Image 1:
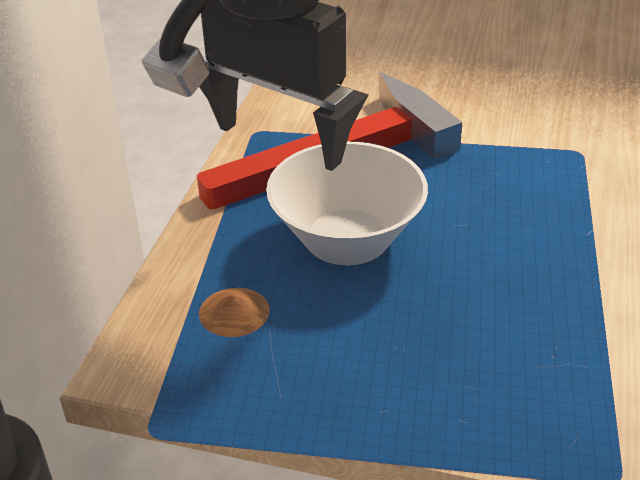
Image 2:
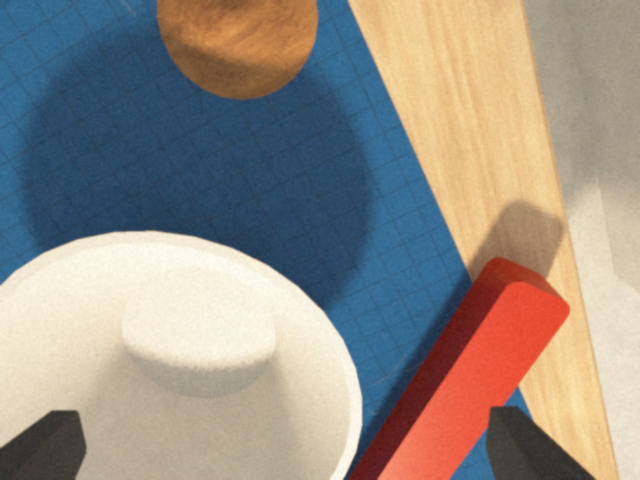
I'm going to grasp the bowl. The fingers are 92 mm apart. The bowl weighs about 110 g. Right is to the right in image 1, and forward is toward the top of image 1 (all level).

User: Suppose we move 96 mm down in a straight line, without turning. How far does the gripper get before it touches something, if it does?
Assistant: About 78 mm
